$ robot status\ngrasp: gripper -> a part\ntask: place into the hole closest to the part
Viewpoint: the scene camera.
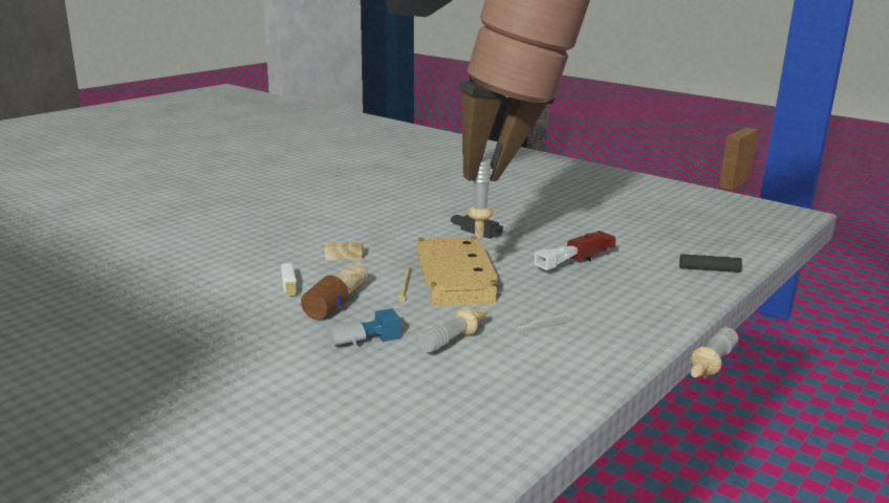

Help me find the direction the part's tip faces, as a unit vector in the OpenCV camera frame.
[-0.01, 0.93, 0.38]

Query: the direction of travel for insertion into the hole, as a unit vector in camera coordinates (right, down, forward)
[-0.02, 0.92, 0.38]

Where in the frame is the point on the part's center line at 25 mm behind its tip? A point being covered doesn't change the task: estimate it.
(480, 209)

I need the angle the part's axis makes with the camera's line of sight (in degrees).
69

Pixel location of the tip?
(479, 237)

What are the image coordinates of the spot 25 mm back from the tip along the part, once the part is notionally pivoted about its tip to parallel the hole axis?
(480, 209)

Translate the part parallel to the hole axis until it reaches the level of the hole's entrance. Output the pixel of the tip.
(478, 269)
